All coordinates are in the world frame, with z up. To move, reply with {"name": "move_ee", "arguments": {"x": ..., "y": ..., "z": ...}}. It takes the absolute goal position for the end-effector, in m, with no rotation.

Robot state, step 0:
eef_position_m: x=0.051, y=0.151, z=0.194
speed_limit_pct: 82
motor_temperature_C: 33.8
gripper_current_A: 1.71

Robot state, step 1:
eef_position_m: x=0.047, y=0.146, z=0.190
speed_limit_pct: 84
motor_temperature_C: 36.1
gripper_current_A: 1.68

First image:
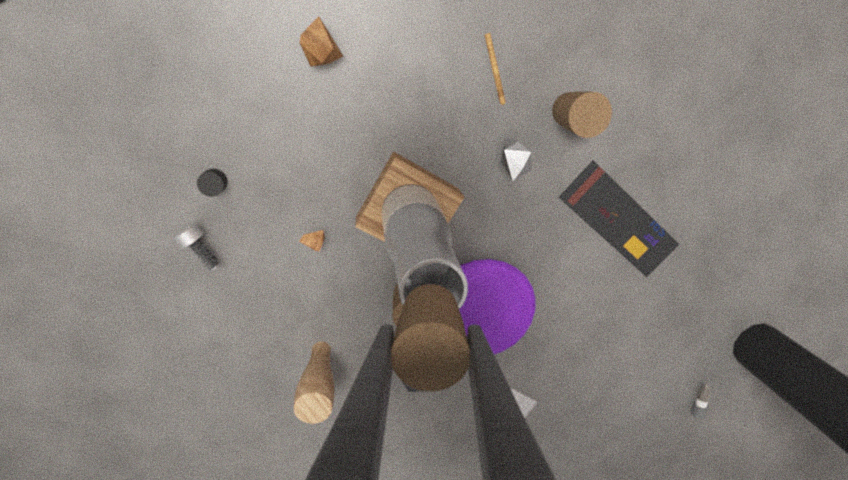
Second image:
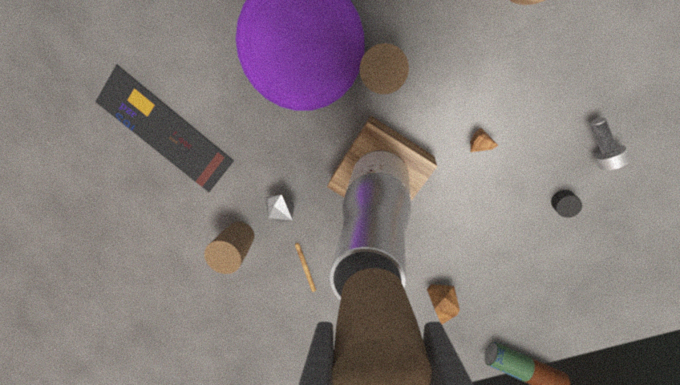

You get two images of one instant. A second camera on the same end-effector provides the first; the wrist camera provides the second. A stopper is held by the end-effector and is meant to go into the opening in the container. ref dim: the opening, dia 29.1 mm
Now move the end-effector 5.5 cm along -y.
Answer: {"name": "move_ee", "arguments": {"x": 0.047, "y": 0.091, "z": 0.190}}

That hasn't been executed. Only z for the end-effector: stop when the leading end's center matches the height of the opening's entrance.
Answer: {"name": "move_ee", "arguments": {"x": 0.047, "y": 0.146, "z": 0.178}}

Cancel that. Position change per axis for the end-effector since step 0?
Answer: x=-0.004, y=-0.005, z=-0.004

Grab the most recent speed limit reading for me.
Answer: 84%
